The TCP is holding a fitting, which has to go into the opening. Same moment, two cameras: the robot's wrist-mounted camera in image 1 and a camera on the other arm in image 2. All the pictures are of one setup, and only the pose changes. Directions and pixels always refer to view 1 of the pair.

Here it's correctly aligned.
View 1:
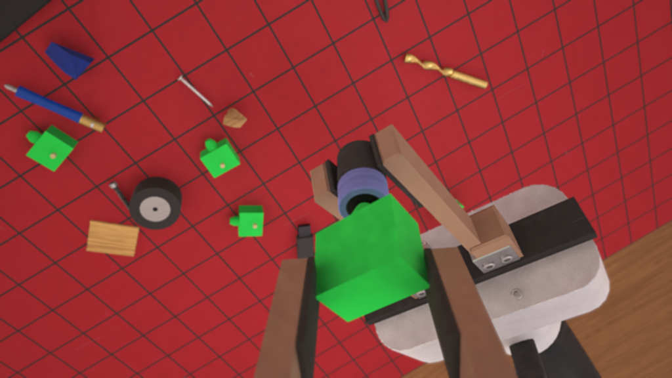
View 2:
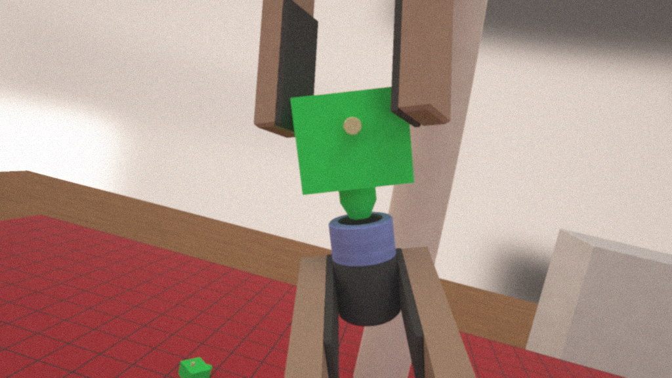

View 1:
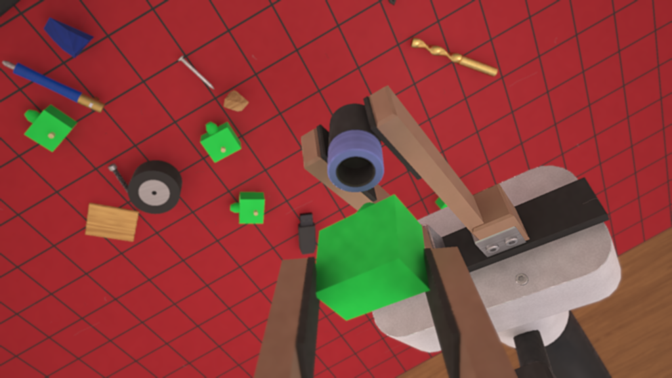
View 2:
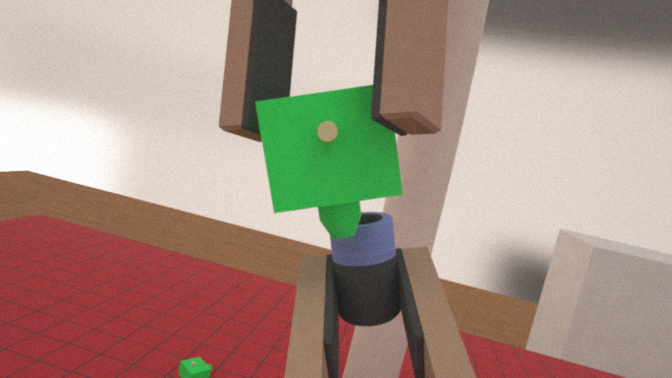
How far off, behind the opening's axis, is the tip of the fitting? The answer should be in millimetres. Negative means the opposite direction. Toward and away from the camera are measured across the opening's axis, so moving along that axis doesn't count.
13.6
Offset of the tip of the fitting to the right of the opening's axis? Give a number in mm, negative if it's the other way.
3.4
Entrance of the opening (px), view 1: [355, 172]
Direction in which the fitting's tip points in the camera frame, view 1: [0.05, -0.66, 0.75]

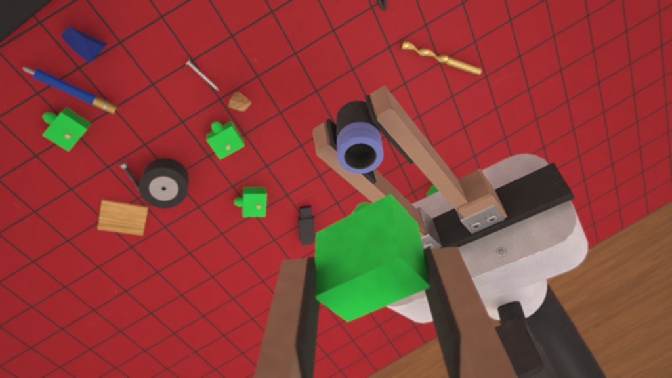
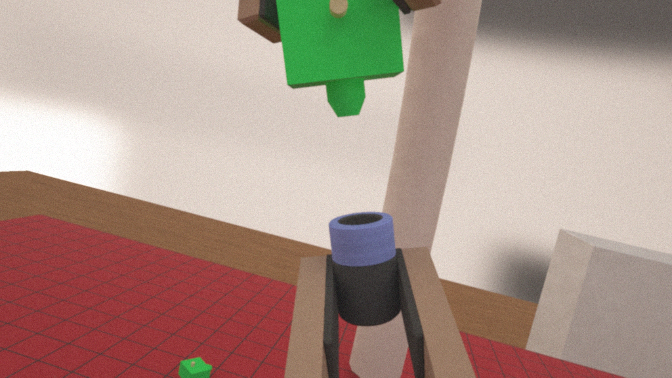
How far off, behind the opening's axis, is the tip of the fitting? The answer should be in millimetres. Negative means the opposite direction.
0.4
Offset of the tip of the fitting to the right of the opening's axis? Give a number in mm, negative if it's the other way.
0.0
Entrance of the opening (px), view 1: [360, 156]
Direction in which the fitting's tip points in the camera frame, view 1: [-0.01, -0.66, 0.75]

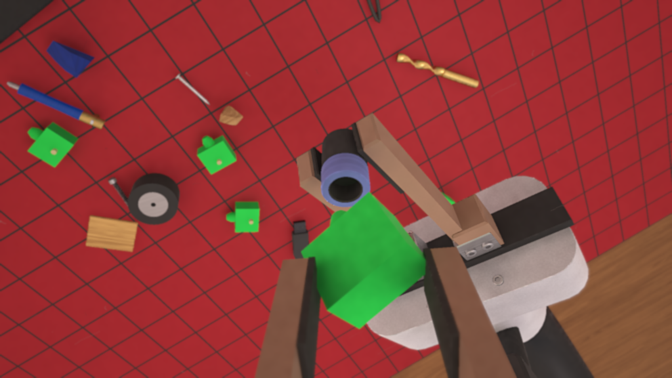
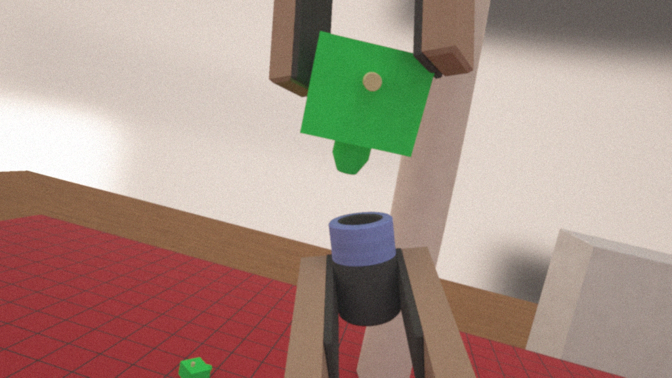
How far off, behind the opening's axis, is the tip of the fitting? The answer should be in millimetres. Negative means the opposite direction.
0.1
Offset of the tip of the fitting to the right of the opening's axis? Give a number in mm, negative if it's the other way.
-2.3
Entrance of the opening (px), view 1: [345, 190]
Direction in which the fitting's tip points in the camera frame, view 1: [-0.35, -0.55, 0.76]

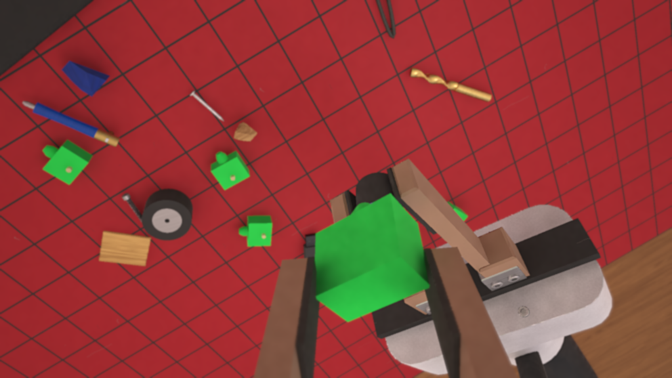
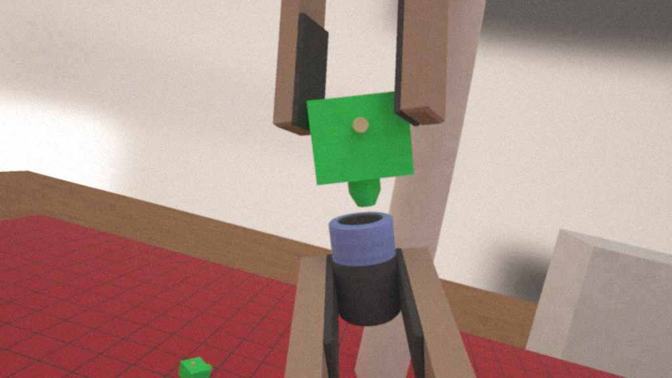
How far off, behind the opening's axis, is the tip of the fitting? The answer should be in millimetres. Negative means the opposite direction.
-13.8
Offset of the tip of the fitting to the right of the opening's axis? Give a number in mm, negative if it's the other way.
-4.7
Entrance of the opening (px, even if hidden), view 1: [383, 238]
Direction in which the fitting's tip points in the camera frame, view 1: [-0.01, -0.66, 0.75]
